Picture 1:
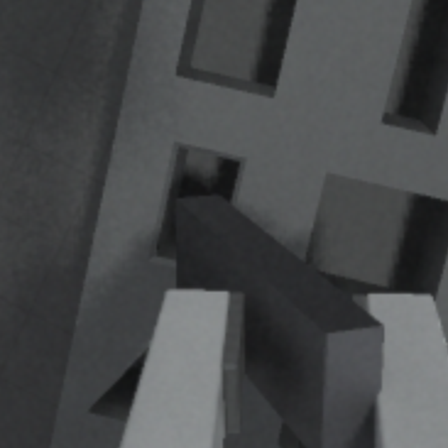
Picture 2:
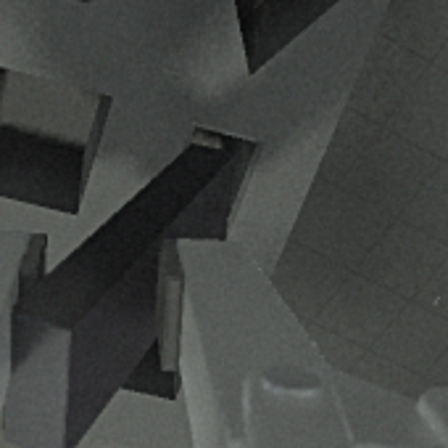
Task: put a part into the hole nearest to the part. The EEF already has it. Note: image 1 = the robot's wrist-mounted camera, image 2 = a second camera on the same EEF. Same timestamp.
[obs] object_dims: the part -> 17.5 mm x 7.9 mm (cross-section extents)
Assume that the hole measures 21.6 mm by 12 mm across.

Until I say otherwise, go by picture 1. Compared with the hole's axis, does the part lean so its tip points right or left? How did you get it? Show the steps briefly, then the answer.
Tip at (197, 243)
50 mm back along its center line: (315, 359)
If it were straight, that would be at (158, 333)
The difference has a component of 155.0 px right
At about 7.63 px/mm, that's 155.0 / 7.63 = 20.3 mm
Its rear end leans asin(20.3 / 50) = 24° that way, so its tip points left
Final answer: Left
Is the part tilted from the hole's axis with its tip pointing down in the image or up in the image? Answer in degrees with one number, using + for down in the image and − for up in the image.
-5
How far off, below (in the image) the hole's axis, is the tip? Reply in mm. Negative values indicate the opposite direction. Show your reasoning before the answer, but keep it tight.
Tip at (197, 243), hole at (196, 210)
Gap along the axis ≈ 9.7 mm
Pushed straight in, it lands at (202, 231)
Its miss has a component of 20.9 px down in the image
Scale that way ≈ 5.21 px/mm
Offset = 20.9 / 5.21 = 4.0 mm
Final answer: +4.0
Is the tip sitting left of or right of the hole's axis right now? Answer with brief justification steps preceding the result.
Tip at (197, 243), hole at (196, 210)
Gap along the axis ≈ 9.7 mm
Pushed straight in, it lands at (202, 231)
Its miss has a component of 5.7 px right
Scale that way ≈ 5.29 px/mm
Offset = 5.7 / 5.29 = 1.1 mm
Final answer: Right
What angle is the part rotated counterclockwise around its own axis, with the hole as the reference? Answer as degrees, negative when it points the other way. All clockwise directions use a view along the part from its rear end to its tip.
+13
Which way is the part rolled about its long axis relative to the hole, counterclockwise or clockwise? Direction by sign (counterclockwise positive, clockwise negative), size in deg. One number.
+13
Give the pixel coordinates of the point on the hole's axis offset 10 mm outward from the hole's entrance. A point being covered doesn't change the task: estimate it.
(191, 221)
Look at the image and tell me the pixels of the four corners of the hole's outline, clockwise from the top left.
(177, 147), (240, 162), (215, 271), (153, 257)
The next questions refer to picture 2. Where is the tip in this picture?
(209, 194)
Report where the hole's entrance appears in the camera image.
(208, 187)
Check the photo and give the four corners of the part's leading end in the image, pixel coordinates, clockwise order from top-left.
(192, 142), (237, 152), (225, 245), (183, 234)
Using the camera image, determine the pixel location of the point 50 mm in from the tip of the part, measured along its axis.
(79, 339)
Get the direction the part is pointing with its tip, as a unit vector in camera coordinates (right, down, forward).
[0.41, -0.29, 0.87]
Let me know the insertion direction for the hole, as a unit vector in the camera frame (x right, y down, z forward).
[0.01, -0.43, 0.90]
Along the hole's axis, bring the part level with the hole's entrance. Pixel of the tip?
(204, 167)
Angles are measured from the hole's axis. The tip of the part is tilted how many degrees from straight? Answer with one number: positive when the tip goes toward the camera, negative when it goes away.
-12°
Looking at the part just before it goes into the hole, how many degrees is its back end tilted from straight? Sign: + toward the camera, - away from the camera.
+12°
